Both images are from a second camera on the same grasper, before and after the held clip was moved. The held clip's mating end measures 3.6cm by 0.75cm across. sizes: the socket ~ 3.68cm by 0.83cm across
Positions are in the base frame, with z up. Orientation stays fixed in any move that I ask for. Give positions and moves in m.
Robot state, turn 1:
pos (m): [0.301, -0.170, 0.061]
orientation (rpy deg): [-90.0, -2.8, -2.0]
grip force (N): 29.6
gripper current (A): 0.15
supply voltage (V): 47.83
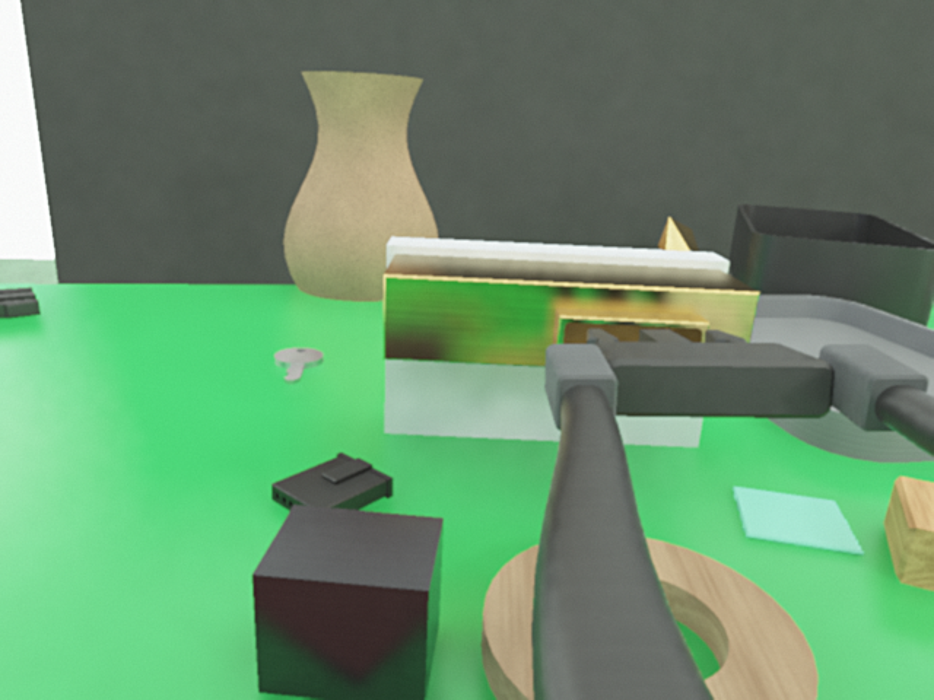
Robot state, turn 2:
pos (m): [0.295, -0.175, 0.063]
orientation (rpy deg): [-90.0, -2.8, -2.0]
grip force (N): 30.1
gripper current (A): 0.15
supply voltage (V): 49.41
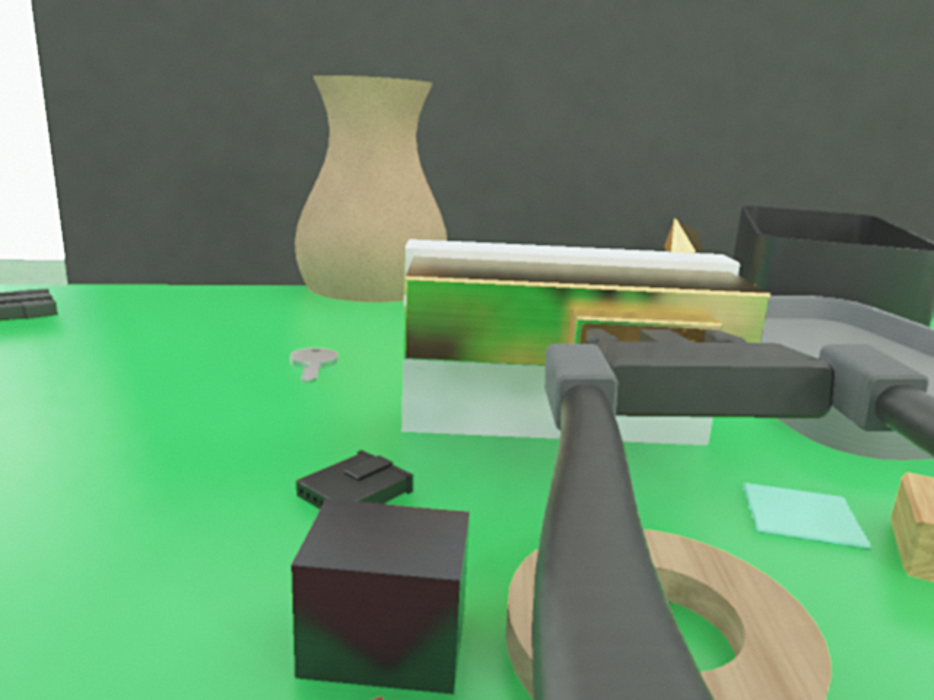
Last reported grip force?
30.1 N
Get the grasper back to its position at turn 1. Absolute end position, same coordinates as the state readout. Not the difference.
[0.301, -0.170, 0.061]
